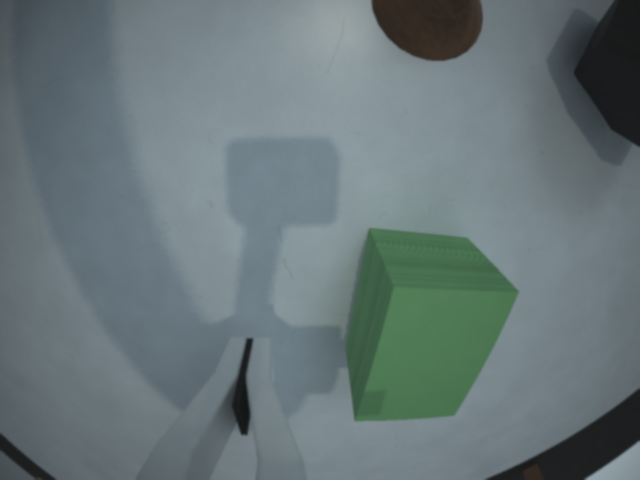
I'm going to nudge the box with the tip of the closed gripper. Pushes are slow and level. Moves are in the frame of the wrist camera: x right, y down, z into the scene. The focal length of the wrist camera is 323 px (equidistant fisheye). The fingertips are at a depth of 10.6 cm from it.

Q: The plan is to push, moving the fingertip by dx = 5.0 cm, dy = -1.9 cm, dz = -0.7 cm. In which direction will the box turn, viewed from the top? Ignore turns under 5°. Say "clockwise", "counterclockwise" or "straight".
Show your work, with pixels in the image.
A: The push goes from [252, 354] to [404, 306].
In the image, it goes mostly right.
The center of mass is at [416, 328]. Projected to the push's height, it's at [425, 350].
The push's line passes above the center of mass.
Pushing right, above the center of mass, turns it clockwise.
Answer: clockwise

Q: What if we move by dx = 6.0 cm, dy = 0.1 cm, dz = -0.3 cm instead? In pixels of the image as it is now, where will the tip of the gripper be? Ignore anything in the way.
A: [425, 356]
